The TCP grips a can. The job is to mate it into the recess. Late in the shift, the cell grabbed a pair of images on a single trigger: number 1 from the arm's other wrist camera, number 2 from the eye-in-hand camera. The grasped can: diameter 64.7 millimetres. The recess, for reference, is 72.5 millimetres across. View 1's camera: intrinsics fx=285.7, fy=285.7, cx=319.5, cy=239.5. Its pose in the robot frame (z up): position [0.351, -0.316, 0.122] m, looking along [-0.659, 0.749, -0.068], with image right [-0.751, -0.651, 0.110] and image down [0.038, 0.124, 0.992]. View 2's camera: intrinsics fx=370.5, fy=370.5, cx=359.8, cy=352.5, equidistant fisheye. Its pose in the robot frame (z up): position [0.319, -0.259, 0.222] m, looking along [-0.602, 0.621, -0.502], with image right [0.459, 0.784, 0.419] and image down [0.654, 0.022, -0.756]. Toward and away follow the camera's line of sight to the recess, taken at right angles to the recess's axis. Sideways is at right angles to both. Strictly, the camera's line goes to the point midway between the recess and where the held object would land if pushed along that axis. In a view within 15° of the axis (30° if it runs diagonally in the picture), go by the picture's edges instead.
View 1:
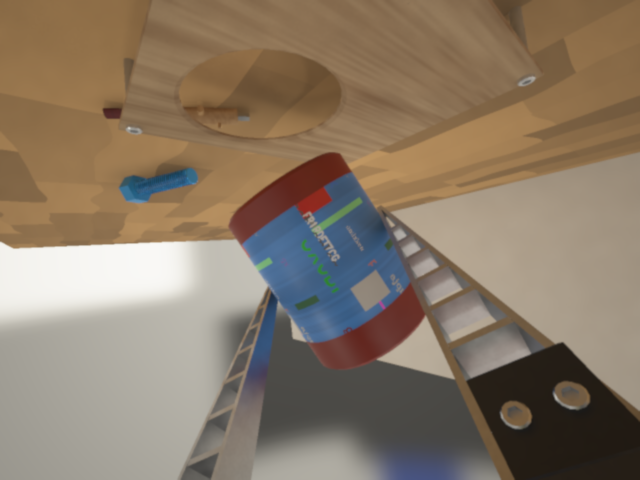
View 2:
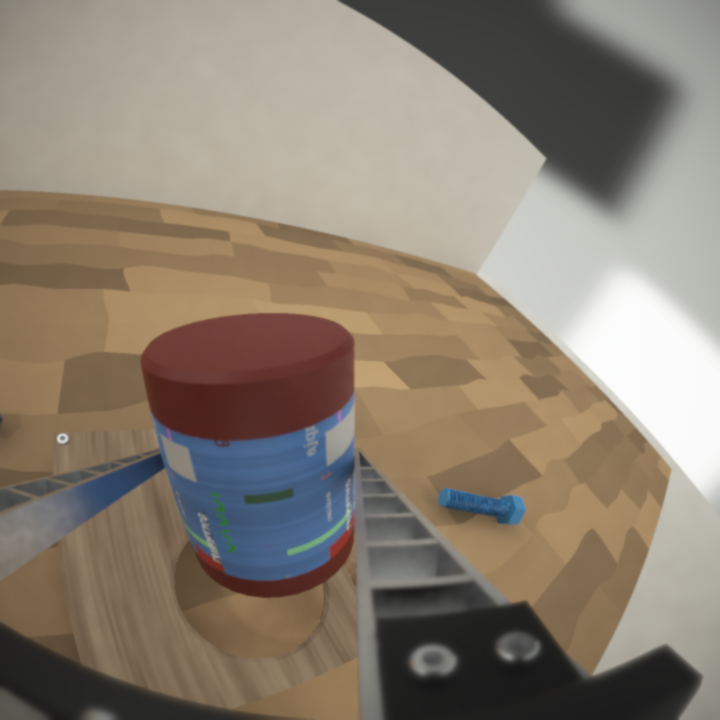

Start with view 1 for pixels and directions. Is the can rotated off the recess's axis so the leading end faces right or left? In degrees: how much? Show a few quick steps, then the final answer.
Leading end at [283, 189]
50 mm back along its center line: [339, 272]
If it were straight, that would be at [294, 291]
The difference has a component of 47.4 px right
At about 2.02 px/mm, that's 47.4 / 2.02 = 23.5 mm
Its tail end leans asin(23.5 / 50) = 28° that way, so its leading end points left
Answer: Left, 28 degrees

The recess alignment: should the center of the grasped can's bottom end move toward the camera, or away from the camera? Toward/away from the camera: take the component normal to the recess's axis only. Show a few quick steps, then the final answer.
View 1: leading end at [283, 189], recess at [265, 109]
View 2: leading end at [273, 535], recess at [252, 584]
Let g be the gap along the axis, d the offset away from view 1's camera, and s the offset to the right in view 1
s ≈ 4.8 mm
In view 1 it looks 36.1 mm out along the axis: 0.87 g + 0.49 d - 0.01 s = 36.1
In view 2 it looks 21.6 mm out along the axis: 0.35 g + 0.93 d + 0.05 s = 21.6
Solving: g = 36.3 mm, d = 9.3 mm
Answer: Toward

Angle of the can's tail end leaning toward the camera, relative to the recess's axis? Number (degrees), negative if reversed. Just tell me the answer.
-4

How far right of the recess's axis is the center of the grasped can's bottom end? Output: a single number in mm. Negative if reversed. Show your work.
Leading end at [283, 189], recess at [265, 109]
Gap along the axis ≈ 36.2 mm
Pushed straight in, it lands at [276, 118]
Its miss has a component of 9.9 px right
Scale that way ≈ 2.08 px/mm
Offset = 9.9 / 2.08 = 4.8 mm
Answer: 4.8
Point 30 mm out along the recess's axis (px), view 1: [271, 171]
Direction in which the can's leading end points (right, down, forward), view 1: [-0.55, -0.83, -0.06]
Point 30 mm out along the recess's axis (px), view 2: [266, 563]
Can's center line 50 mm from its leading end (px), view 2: [256, 430]
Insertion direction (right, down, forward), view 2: [-0.42, 0.76, 0.50]
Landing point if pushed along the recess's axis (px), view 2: [255, 564]

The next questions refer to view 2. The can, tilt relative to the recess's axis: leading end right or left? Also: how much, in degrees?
Right, 28 degrees

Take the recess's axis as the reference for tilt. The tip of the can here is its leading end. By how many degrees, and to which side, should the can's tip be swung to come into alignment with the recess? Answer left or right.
28 degrees, left
